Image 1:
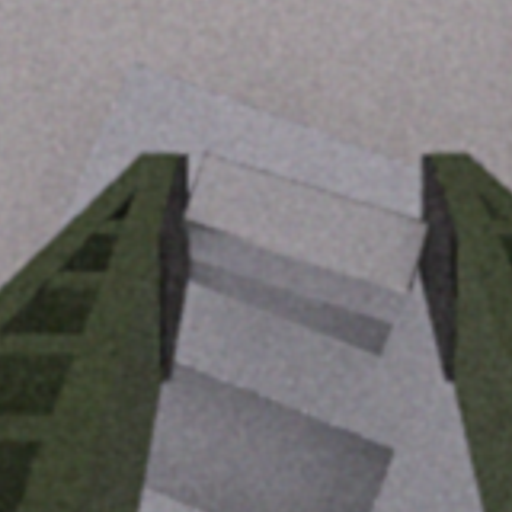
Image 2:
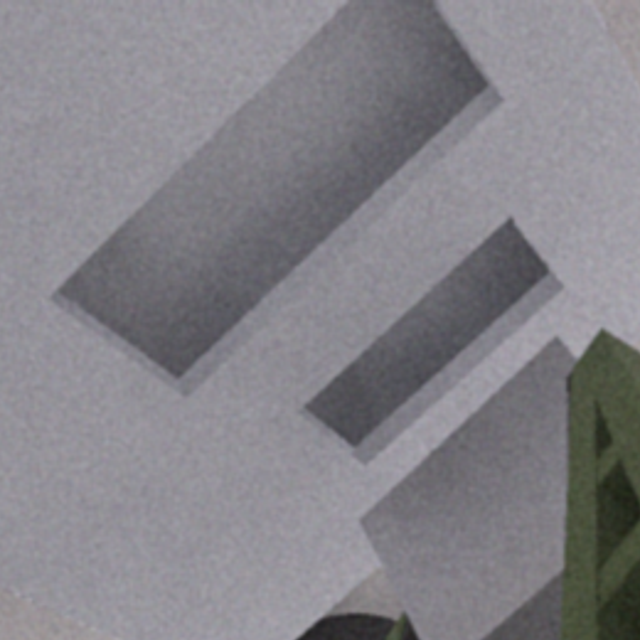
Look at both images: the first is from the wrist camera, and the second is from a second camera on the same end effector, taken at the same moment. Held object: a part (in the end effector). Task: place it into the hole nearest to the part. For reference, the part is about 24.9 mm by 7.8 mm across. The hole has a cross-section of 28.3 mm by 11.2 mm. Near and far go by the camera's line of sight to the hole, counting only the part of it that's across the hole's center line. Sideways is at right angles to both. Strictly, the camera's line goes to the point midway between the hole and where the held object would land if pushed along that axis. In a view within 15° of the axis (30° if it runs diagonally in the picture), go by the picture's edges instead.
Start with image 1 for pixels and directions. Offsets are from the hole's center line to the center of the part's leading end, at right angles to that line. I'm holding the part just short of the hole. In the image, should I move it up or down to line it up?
up
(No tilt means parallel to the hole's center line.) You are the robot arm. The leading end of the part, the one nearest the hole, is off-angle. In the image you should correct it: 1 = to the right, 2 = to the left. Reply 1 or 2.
1
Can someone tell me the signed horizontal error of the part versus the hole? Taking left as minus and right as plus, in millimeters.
+1.9 mm
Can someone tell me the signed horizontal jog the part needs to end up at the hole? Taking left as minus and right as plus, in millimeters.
-1.9 mm
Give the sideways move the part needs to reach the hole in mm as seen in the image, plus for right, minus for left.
-1.9 mm
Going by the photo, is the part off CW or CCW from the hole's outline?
It's off 3.8° CCW.
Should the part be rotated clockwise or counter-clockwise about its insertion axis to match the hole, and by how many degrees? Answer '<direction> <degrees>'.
clockwise 3.8
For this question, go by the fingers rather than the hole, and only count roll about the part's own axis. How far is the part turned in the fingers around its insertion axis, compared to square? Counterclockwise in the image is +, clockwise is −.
-18.0°
